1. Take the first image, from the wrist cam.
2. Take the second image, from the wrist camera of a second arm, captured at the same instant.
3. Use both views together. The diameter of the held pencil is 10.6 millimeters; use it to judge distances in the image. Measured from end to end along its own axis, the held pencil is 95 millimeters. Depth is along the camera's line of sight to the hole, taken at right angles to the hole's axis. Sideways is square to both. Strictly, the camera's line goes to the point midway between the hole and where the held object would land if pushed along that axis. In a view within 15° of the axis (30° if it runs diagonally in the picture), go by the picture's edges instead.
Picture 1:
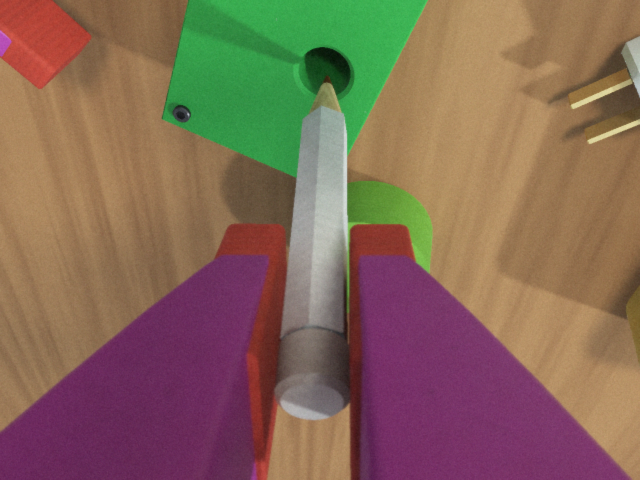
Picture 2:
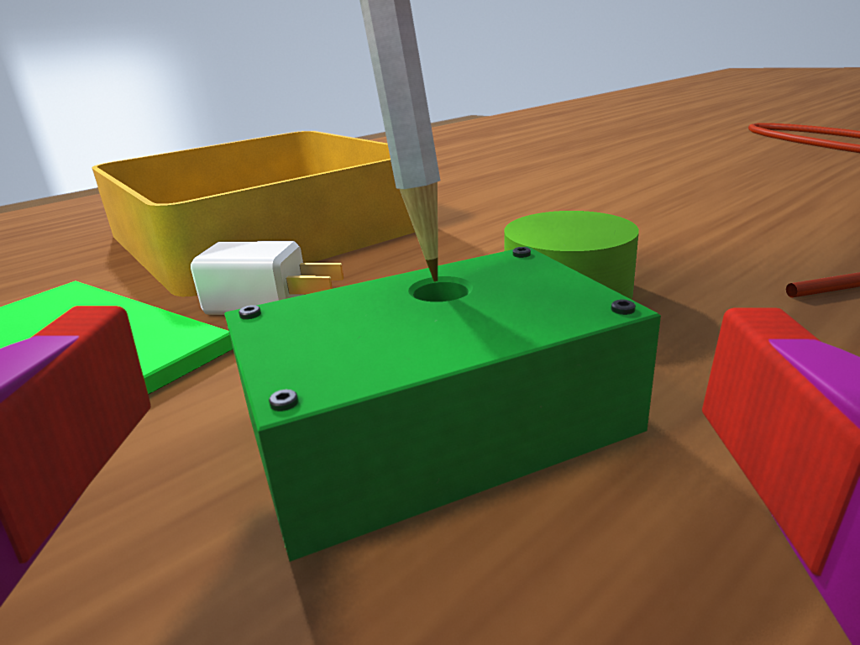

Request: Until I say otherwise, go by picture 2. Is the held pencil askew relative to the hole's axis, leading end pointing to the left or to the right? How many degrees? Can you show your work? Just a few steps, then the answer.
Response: Leading end at (435, 281)
50 mm back along its center line: (396, 63)
If it were straight, that would be at (421, 59)
The difference has a component of 25.8 px to the left
At about 4.67 px/mm, that's 25.8 / 4.67 = 5.5 mm
Its back end leans asin(5.5 / 50) = 6° that way, so its leading end points to the right
So: Right, 6 degrees
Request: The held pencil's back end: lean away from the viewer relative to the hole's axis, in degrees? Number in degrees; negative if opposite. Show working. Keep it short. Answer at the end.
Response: If it were straight, the held pencil would be seen about 68° from end-on
It's seen about 75° from end-on
Its back end leans 75 - 68 = 7° away from the viewer, so its leading end points toward the viewer
So: +7
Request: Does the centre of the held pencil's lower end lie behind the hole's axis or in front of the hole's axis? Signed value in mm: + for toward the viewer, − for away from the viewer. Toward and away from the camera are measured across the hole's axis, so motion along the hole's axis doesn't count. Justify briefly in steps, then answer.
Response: Picture 2: leading end at (435, 281), hole at (440, 288)
Picture 1: leading end at (327, 77), hole at (323, 74)
Let g be the gap along the axis, d the offset away from picture 2's camera, and s the offset to the right in picture 2
s ≈ -1.1 mm
In picture 2 it looks 1.9 mm out along the axis: 0.92 g + 0.39 d = 1.9
In picture 1 it looks 1.1 mm across the axis (right is positive): 0.92 d - 0.4 s = 1.1
Solving: g = 1.8 mm, d = 0.7 mm
So: -0.7
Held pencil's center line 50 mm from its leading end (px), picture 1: (321, 198)
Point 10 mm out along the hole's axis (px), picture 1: (315, 93)
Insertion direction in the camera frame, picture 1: [0.18, -0.65, 0.73]
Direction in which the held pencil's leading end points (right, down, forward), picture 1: [0.02, -0.67, 0.75]
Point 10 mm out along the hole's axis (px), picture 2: (438, 250)
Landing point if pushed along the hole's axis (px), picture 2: (436, 287)
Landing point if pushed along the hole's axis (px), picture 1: (328, 74)
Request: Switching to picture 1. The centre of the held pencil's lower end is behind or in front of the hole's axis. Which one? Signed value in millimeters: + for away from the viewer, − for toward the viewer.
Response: -0.7
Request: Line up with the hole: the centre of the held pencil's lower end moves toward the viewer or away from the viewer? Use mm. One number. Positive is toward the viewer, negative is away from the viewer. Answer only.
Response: -0.7
